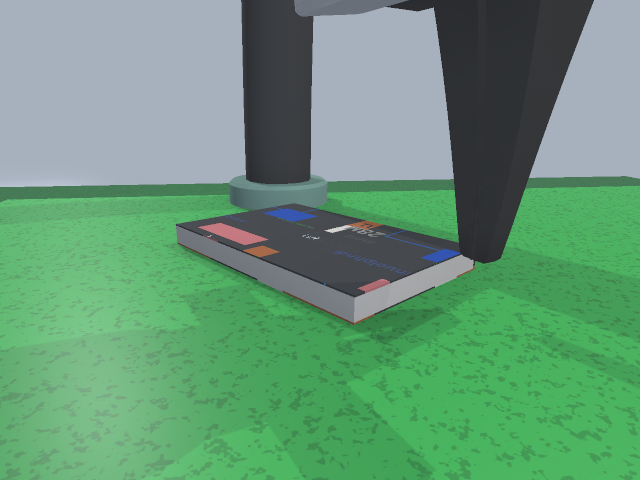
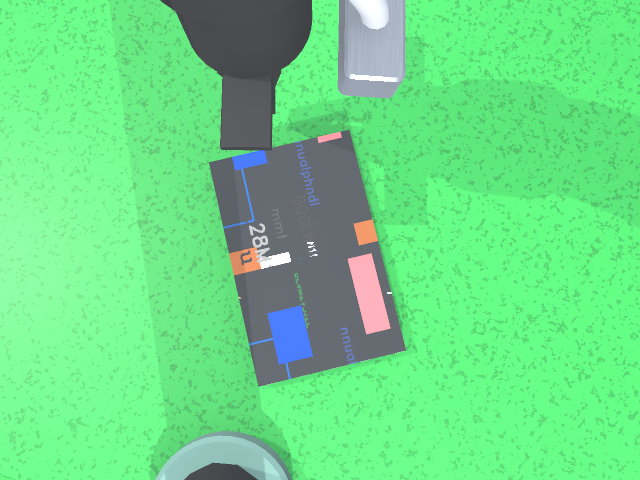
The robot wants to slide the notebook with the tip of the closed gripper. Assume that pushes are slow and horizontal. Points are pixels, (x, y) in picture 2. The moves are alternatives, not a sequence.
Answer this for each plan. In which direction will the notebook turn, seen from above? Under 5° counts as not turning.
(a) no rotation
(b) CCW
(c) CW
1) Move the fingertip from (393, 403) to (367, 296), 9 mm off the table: b
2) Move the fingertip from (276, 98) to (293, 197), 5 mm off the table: a
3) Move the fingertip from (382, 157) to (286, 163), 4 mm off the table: b
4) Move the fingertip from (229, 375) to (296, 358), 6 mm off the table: b
